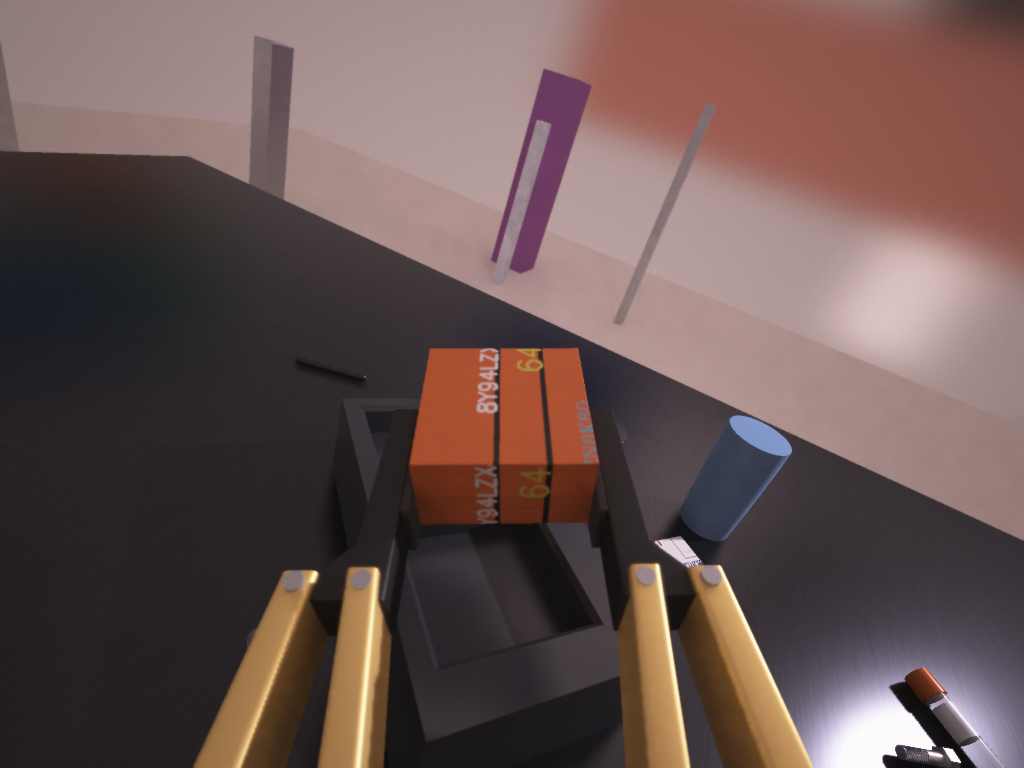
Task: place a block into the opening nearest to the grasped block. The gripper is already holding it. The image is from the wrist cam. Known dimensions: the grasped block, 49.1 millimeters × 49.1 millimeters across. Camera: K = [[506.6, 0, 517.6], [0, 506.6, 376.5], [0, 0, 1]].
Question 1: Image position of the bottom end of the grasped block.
(504, 458)
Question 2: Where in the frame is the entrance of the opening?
(492, 565)
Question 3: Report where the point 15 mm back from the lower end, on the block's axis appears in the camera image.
(504, 427)
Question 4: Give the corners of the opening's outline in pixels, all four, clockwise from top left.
(396, 515), (528, 500), (595, 620), (440, 662)
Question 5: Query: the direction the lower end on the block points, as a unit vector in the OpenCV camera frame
[-0.02, 0.75, 0.66]
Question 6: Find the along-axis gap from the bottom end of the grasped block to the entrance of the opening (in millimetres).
32 mm
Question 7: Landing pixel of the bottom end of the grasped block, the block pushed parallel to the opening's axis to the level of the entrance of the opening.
(480, 525)
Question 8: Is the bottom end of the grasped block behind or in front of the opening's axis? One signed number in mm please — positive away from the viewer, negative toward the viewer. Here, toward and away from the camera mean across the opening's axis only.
15
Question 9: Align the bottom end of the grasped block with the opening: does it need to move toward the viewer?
Yes
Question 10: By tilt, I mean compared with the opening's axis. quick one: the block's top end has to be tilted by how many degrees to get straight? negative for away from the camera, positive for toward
-15°
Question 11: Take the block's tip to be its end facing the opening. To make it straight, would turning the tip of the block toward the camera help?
Yes
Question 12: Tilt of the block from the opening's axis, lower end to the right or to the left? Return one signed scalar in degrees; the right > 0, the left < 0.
12
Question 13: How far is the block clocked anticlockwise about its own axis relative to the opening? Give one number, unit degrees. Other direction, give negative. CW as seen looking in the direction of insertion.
-21
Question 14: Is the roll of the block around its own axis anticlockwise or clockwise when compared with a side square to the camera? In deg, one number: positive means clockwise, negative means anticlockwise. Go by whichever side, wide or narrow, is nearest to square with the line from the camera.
0
